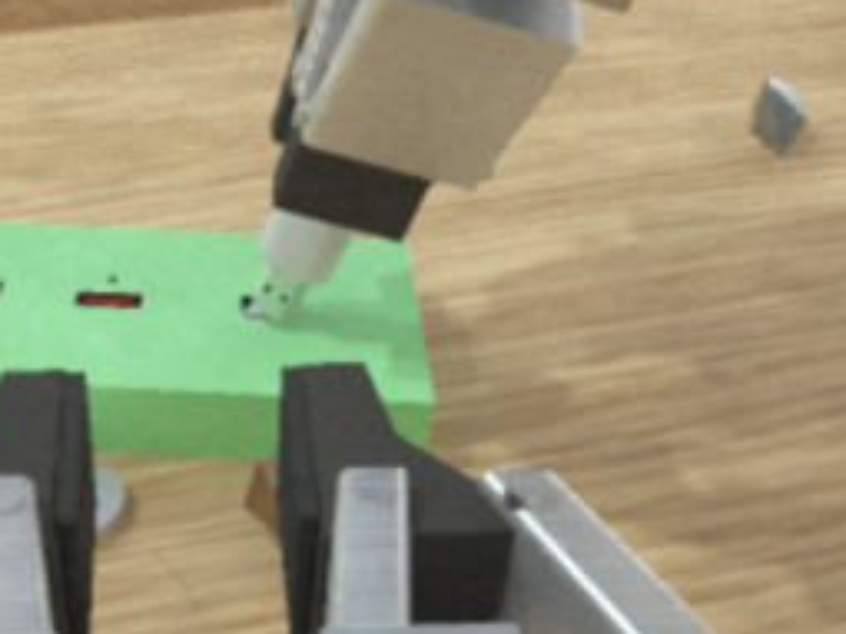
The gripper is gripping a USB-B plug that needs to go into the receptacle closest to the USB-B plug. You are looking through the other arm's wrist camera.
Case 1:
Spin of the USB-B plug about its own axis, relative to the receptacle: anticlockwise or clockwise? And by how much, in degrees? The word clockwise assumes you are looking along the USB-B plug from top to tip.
Hard to tell from this view: probably between 52.0° clockwise and 19.0° clockwise. A closer look or another angle would help.
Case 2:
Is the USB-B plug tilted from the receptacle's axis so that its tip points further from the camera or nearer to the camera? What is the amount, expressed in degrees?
Further, 8.5°
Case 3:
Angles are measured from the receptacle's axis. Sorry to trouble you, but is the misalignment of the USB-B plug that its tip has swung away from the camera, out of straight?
Yes
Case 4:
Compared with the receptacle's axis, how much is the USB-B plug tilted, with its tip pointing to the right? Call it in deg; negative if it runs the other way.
-17.1
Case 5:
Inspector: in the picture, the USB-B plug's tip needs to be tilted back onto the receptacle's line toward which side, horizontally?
Right
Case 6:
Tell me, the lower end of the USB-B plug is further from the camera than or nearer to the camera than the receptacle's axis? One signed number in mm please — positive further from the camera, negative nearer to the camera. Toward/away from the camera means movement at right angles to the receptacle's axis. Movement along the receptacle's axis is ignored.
-3.2
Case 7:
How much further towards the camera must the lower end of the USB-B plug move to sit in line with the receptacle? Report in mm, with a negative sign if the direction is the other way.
-3.2
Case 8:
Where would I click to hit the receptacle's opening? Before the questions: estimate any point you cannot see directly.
(263, 307)
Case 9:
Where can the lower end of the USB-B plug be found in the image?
(273, 305)
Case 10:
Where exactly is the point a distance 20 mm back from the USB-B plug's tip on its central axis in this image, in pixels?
(312, 225)
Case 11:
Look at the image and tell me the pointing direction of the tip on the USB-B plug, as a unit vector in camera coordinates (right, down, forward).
[-0.30, 0.68, 0.67]
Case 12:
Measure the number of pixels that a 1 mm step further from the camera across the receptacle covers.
2.9
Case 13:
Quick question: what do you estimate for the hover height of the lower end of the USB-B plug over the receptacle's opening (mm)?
2.7 mm
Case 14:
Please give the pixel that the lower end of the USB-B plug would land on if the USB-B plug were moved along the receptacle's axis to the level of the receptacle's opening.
(272, 317)
